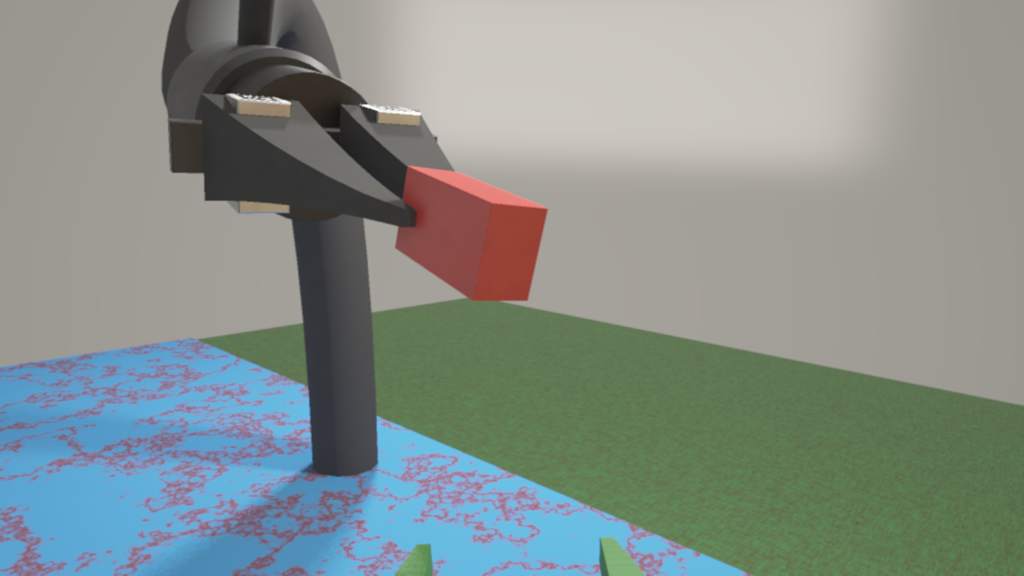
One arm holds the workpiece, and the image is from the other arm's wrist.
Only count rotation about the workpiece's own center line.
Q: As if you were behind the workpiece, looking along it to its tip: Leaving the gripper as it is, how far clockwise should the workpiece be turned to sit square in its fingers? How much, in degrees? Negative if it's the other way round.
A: 5
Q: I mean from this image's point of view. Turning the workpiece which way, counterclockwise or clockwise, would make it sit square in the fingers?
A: counterclockwise
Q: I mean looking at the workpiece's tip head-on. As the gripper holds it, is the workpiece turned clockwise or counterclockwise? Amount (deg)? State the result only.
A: clockwise, 5 degrees
